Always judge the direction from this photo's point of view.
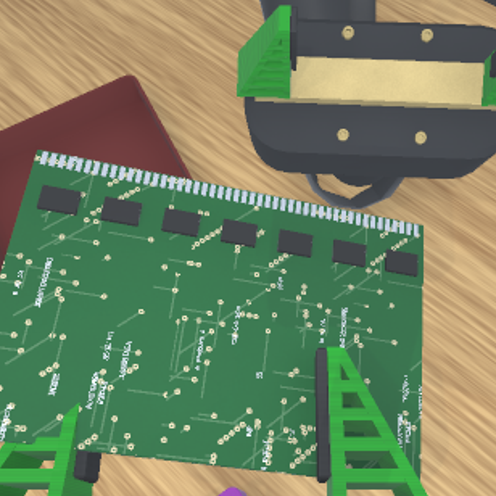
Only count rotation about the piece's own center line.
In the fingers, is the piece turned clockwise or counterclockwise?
Clockwise
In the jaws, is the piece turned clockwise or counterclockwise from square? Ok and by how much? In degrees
Clockwise, 11 degrees
